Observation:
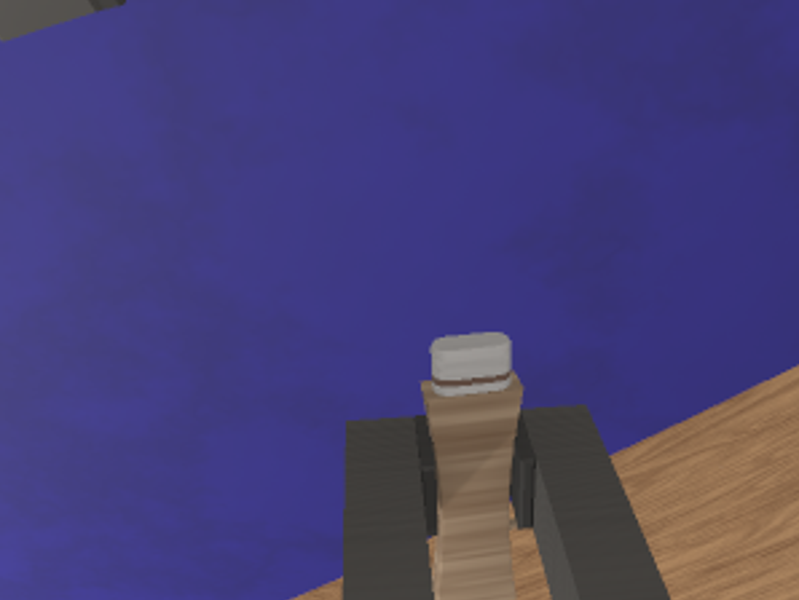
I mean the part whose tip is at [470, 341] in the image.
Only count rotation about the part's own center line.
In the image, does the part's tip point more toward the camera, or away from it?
toward
